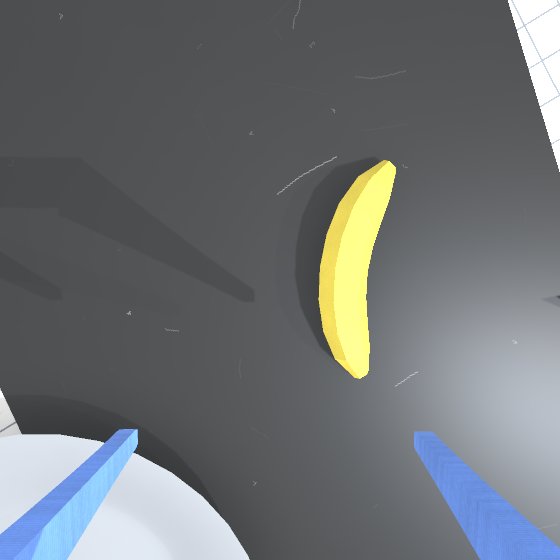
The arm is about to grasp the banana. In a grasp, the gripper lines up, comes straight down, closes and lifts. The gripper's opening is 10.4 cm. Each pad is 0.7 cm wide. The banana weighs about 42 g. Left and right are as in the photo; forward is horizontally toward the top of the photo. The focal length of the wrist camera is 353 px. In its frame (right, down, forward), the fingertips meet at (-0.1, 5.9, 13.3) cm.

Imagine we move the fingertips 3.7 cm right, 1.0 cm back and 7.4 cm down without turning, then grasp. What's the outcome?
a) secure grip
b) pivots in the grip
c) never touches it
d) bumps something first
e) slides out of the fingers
c
